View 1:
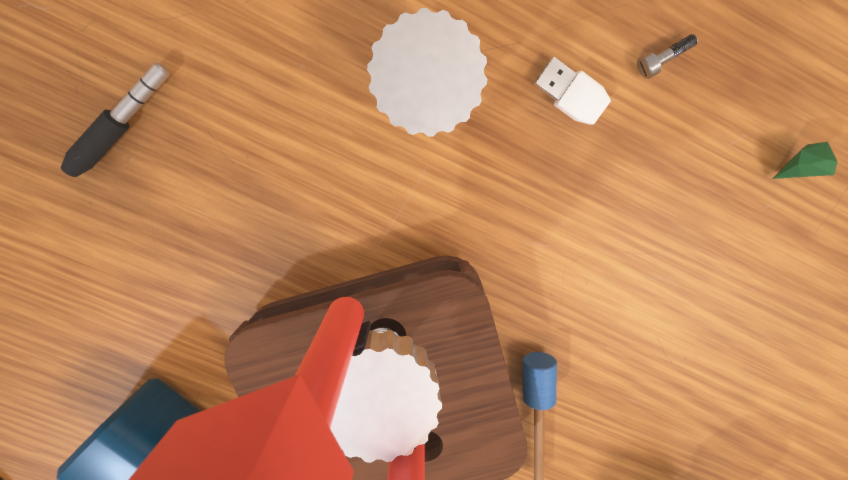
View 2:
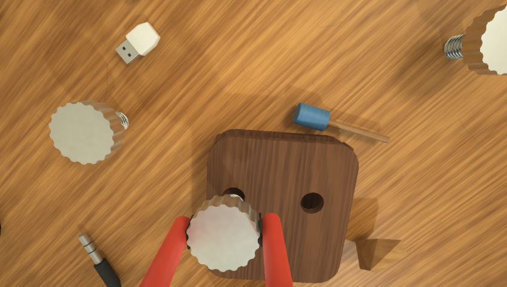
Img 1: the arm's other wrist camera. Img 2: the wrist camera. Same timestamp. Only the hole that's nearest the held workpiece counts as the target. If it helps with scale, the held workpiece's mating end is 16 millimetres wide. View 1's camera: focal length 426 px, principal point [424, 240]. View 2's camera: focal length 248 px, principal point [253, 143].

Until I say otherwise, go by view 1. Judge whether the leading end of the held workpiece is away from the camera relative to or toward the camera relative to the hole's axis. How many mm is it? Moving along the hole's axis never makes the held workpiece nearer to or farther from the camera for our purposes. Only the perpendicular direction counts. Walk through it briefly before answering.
View 1: tip at [382, 345], hole at [386, 336]
View 2: tip at [232, 204], hole at [233, 198]
Let g be the gap along the axis, d the offset away from view 1's camera, and s the offset to the right in view 1
s ≈ -1.0 mm
In view 1 it looks 3.5 mm out along the axis: 0.48 g + 0.88 d = 3.5
In view 2 it looks 0.1 mm across the axis (right is positive): 0.93 d + 0.36 s = 0.1
Solving: g = 6.4 mm, d = 0.5 mm
Answer: away, 0.5 mm
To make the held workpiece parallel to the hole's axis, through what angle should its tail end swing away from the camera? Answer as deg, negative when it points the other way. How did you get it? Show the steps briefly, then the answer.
Tip at [382, 345]
30 mm back along its center line: [380, 384]
If it were straight, that would be at [374, 390]
The difference has a component of 6.2 px toward the camera
At about 2.63 px/mm, that's 6.2 / 2.63 = 2.4 mm
Its tail end leans asin(2.4 / 30) = 5° that way, so its tip points away from the camera
Answer: 5
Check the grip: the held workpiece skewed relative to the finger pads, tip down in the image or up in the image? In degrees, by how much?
down, 2°
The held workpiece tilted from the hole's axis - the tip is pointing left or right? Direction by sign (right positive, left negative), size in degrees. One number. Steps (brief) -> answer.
Tip at [382, 345]
30 mm back along its center line: [380, 384]
If it were straight, that would be at [374, 390]
The difference has a component of 4.6 px right
At about 3.01 px/mm, that's 4.6 / 3.01 = 1.5 mm
Its tail end leans asin(1.5 / 30) = 3° that way, so its tip points left
Answer: -3
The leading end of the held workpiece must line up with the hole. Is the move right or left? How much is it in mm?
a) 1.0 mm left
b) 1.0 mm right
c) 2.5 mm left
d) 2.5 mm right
b
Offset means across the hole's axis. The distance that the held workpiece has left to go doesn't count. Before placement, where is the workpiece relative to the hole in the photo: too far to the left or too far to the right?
It's too far to the left.
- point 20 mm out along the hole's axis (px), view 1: [382, 362]
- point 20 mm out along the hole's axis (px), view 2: [231, 213]
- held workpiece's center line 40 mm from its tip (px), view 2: [223, 236]
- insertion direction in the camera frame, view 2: [-0.01, -0.26, 0.96]
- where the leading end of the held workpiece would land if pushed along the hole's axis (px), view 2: [233, 199]
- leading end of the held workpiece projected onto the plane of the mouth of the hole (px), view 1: [383, 337]
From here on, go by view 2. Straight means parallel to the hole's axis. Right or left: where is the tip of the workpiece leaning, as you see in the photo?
right
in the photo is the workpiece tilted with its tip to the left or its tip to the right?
right
